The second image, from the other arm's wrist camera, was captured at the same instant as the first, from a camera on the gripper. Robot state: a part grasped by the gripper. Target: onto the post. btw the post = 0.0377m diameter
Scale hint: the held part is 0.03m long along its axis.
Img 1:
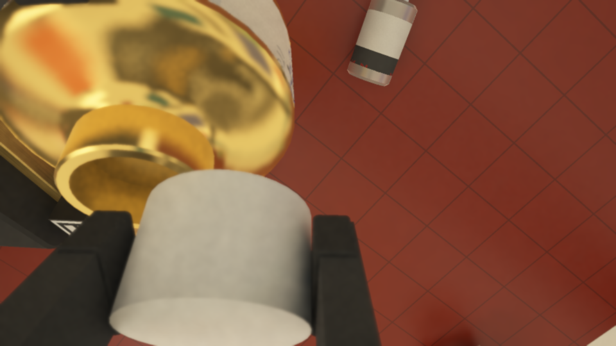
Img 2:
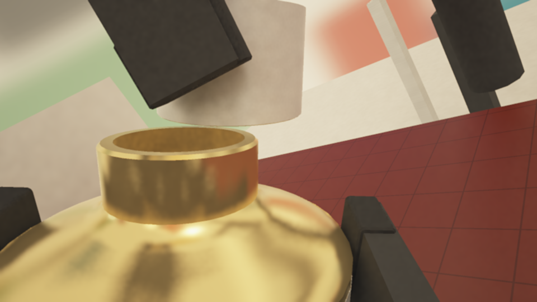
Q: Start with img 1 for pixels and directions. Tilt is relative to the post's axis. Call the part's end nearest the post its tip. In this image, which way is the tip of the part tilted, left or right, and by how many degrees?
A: Right, 3.8 degrees
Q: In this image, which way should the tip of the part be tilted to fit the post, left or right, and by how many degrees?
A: Left, 3.8 degrees
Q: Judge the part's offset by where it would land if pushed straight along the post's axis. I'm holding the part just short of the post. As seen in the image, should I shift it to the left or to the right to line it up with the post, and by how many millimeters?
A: To the left, 25 mm
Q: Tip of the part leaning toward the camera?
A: Yes
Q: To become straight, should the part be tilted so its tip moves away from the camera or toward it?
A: It should be tilted so its tip moves away from the camera.
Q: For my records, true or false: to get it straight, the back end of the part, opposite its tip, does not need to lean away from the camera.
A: True
